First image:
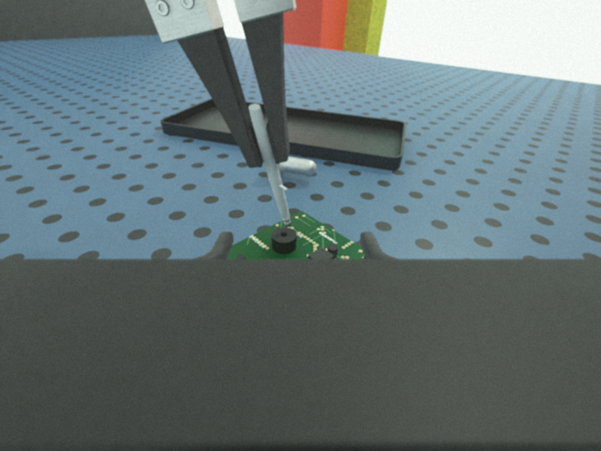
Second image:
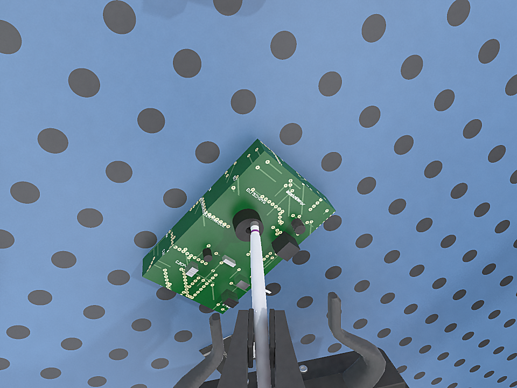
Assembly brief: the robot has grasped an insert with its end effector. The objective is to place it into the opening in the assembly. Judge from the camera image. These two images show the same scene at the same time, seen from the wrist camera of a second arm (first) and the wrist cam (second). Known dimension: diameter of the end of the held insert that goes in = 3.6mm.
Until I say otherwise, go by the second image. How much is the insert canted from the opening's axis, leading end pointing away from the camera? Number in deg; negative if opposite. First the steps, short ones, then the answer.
If it were straight, the insert would be seen about 39° from end-on
It's seen about 53° from end-on
Its back end leans 53 - 39 = 14° farther from the camera, so its leading end points closer to the camera
Final answer: -14

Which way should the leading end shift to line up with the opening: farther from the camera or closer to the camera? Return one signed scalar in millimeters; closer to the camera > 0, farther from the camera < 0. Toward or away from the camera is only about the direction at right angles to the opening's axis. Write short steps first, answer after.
The second image: leading end at [254, 223], opening at [249, 230]
The first image: leading end at [288, 224], opening at [284, 234]
Let g be the gap along the axis, d the offset away from the second image's camera, and s the offset to the right in the second image
s ≈ 3.1 mm
In the second image it looks -2.2 mm out along the axis: 0.64 g + 0.77 d - 0.01 s = -2.2
In the first image it looks 5.2 mm out along the axis: 0.79 g - 0.61 d + 0.12 s = 5.2
Solving: g = 2.4 mm, d = -4.8 mm
Final answer: -4.8

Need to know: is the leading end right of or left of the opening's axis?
Right
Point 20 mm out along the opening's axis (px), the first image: [284, 201]
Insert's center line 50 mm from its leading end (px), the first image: [266, 148]
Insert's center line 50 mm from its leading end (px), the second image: [261, 335]
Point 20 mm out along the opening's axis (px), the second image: [259, 259]
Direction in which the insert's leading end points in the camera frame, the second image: [-0.06, -0.74, 0.66]
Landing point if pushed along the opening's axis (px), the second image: [253, 220]
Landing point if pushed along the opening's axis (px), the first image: [288, 228]

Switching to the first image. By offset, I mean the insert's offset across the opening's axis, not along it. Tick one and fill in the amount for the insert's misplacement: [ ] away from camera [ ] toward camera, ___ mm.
Away from camera, 5.4 mm

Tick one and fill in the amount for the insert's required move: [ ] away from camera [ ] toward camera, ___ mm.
Toward camera, 5.4 mm
